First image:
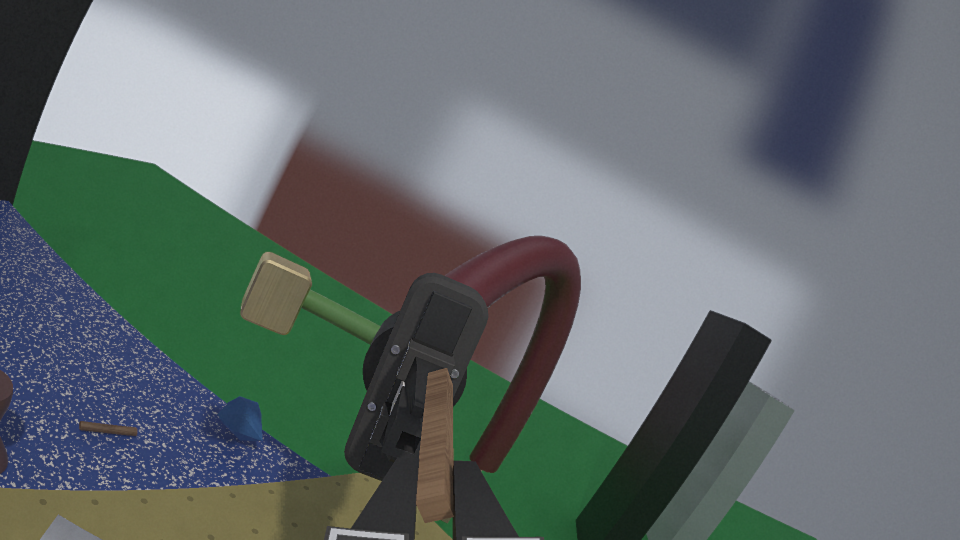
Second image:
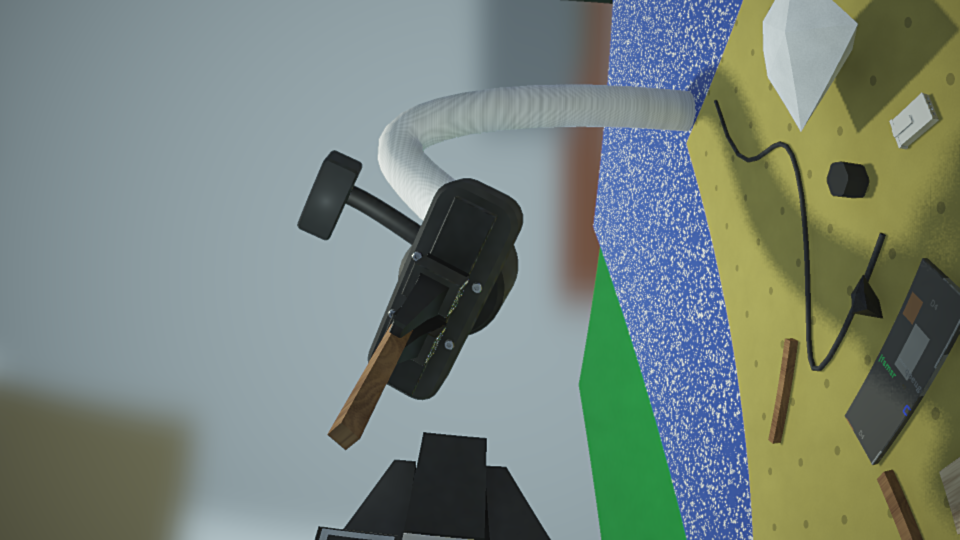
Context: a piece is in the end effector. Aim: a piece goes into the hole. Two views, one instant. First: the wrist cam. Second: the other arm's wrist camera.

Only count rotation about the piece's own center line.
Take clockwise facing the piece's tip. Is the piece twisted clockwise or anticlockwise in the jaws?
clockwise
